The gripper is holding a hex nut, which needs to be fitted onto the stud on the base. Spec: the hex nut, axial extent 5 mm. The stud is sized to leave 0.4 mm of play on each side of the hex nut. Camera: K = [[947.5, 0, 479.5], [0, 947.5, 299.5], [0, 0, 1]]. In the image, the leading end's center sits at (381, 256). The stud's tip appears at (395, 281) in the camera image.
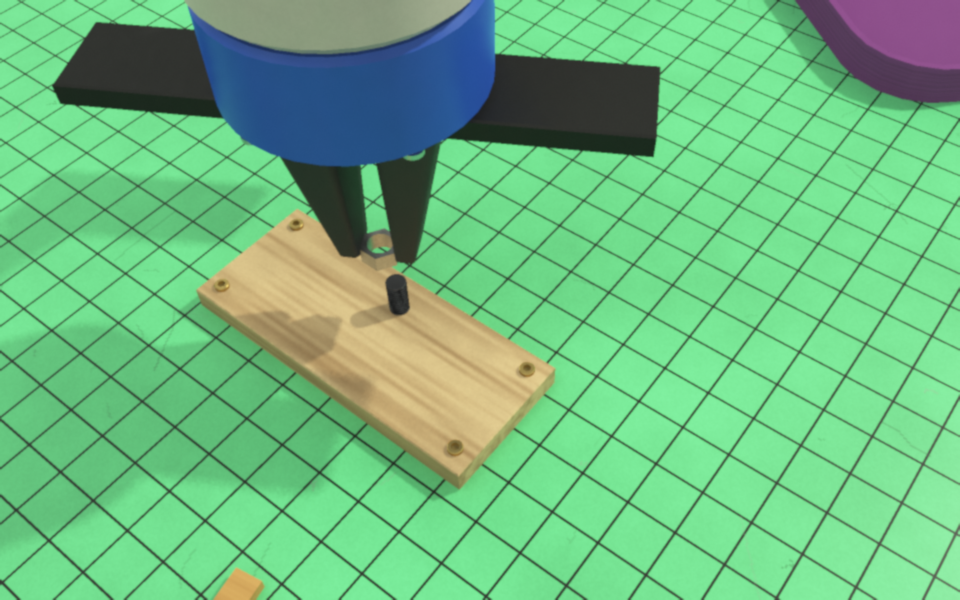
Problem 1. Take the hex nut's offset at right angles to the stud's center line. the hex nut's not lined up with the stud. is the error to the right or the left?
to the left
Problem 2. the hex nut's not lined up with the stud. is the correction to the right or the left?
to the right
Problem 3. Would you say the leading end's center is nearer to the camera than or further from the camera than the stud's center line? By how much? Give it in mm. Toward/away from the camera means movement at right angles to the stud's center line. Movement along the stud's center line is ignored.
0.9 mm further
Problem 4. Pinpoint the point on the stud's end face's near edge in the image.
(397, 289)
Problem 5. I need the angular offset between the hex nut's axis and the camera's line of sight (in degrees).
42.1
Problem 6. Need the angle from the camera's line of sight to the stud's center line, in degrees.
40.4
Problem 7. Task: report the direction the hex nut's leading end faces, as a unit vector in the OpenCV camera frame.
[0.02, 0.63, 0.78]
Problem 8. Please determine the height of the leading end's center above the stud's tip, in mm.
10.0
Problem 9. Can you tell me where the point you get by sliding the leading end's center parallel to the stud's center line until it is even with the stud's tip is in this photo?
(385, 280)
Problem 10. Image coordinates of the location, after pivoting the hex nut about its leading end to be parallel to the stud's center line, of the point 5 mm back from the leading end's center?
(379, 243)
